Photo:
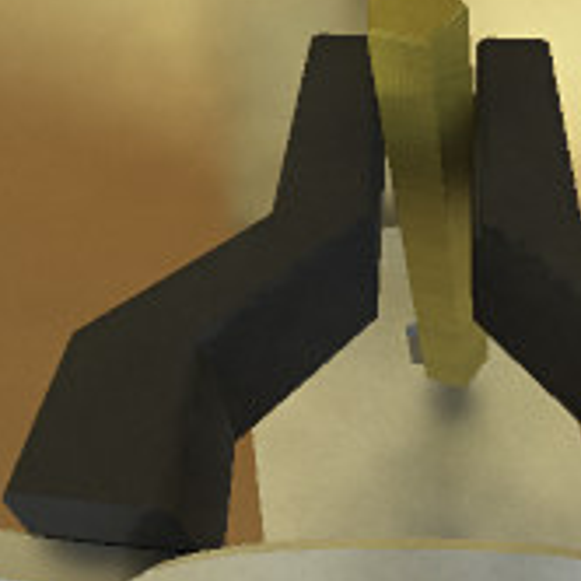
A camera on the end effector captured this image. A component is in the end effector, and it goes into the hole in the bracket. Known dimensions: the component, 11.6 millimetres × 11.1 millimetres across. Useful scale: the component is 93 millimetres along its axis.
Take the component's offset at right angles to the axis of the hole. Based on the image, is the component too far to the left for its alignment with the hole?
No

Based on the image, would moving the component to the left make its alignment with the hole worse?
No

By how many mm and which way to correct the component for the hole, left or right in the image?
3.2 mm left

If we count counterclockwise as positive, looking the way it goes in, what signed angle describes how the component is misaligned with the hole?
-11°

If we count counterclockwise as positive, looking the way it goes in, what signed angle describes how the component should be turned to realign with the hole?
11°

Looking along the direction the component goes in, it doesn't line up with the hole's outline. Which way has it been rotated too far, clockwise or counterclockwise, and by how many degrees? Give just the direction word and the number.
clockwise 11

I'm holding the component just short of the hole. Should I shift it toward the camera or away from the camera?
I should shift it away from the camera.

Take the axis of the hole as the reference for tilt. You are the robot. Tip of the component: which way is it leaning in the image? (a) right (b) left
a

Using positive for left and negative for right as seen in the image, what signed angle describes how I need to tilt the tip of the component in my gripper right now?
4°

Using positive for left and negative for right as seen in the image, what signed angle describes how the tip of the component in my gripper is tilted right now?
-4°

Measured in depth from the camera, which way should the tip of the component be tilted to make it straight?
Toward the camera

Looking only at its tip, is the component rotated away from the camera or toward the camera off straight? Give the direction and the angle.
Away from the camera, 3°
